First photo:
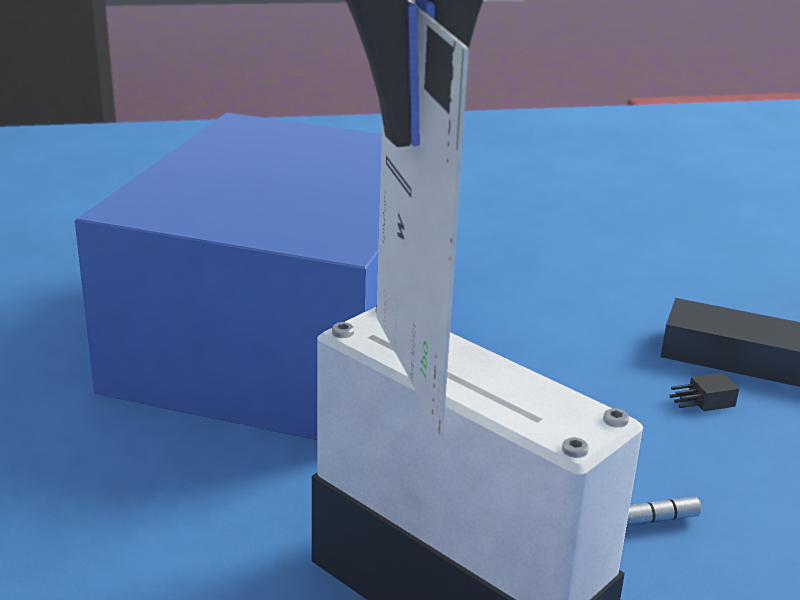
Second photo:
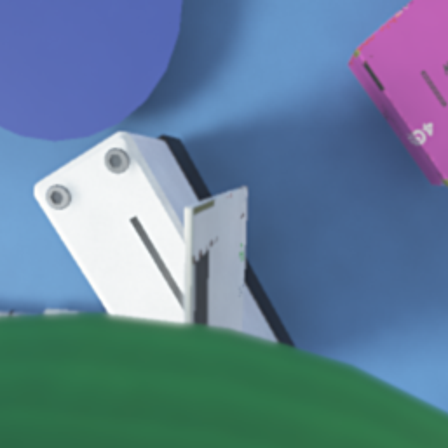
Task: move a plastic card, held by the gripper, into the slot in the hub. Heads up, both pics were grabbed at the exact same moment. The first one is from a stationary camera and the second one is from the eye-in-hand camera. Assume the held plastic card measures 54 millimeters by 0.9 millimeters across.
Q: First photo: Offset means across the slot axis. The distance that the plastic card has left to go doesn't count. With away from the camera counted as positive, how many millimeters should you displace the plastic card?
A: 9 mm
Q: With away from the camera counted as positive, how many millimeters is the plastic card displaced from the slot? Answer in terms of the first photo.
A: -9 mm
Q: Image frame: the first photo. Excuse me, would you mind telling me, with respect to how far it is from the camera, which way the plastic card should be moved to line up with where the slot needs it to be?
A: Farther from the camera
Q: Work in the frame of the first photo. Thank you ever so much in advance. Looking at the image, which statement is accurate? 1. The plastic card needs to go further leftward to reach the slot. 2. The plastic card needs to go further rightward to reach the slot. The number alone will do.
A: 2
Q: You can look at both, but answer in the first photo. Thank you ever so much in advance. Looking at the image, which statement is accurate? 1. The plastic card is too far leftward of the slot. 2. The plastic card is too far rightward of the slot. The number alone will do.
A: 1
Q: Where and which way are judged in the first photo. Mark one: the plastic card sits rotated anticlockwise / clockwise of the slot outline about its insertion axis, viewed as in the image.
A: clockwise
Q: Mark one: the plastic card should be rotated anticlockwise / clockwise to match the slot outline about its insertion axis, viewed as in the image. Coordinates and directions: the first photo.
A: anticlockwise
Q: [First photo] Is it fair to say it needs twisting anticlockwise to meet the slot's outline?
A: Yes
